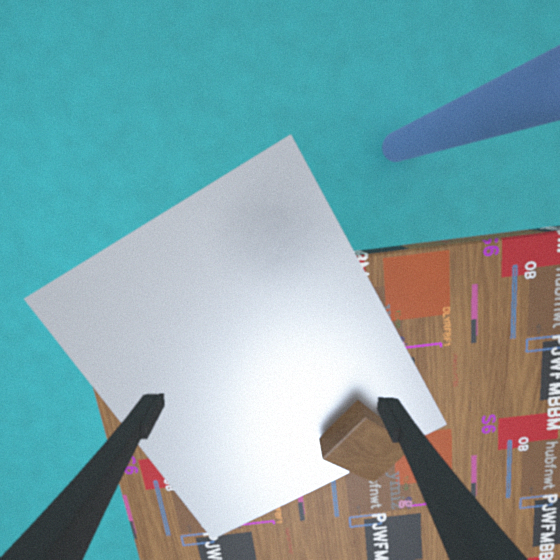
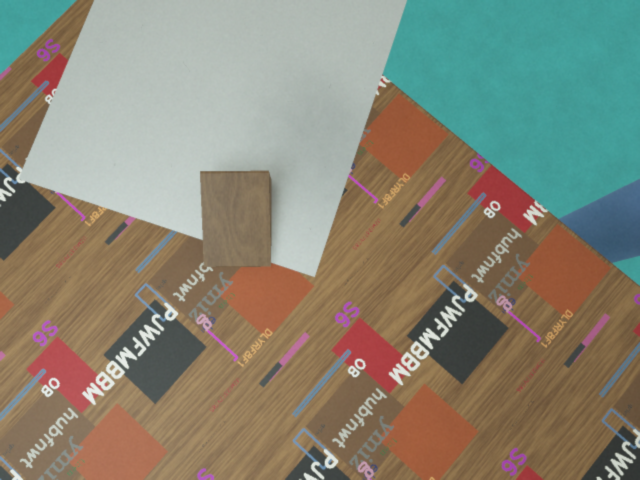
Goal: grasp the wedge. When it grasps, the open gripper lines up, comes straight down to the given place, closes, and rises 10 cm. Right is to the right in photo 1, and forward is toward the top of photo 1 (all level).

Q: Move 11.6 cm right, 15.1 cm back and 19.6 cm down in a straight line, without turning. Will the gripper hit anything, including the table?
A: Yes
